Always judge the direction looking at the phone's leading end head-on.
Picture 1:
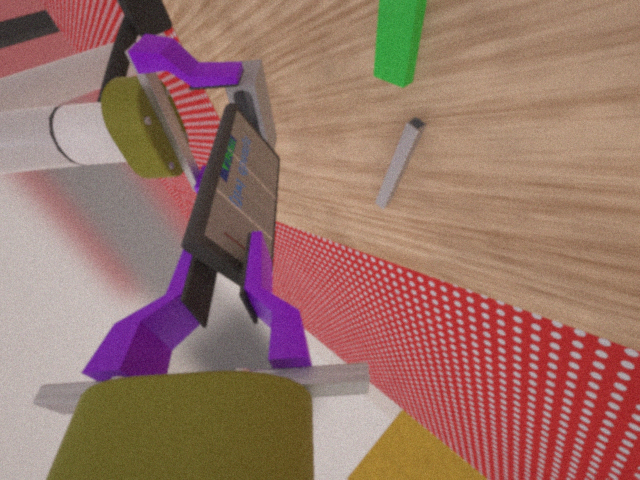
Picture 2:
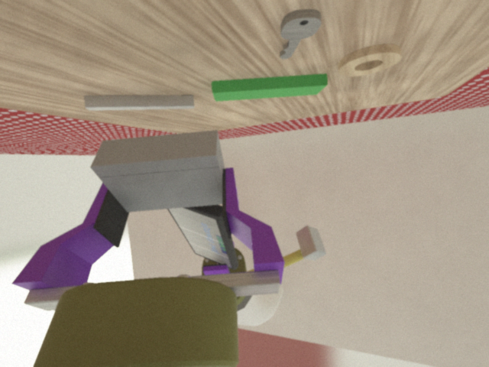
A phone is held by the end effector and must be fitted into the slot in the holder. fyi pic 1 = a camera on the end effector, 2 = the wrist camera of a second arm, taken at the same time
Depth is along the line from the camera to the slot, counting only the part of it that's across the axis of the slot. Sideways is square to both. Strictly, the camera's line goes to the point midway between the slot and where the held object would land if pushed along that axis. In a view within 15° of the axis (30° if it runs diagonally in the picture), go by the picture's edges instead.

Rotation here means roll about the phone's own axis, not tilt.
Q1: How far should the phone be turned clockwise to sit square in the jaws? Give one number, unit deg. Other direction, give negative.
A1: -26
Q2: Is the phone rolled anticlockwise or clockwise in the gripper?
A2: clockwise
